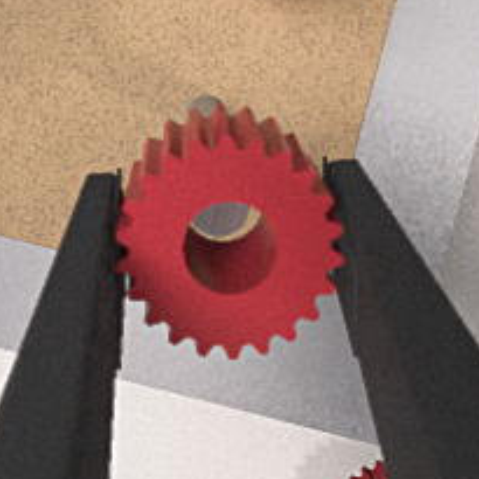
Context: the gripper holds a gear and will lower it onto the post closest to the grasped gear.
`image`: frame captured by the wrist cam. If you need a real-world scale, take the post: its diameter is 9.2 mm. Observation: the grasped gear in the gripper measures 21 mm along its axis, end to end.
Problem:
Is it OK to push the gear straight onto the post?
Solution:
Yes. It's lined up and straight, so push it straight on.
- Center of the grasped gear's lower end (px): (222, 200)
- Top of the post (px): (218, 206)
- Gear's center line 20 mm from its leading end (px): (229, 245)
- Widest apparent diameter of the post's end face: 62 px
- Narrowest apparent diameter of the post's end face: 61 px
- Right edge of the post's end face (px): (249, 202)
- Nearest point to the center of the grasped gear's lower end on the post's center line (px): (218, 206)
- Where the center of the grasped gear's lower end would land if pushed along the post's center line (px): (222, 200)
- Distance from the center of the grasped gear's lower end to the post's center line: 1.1 mm
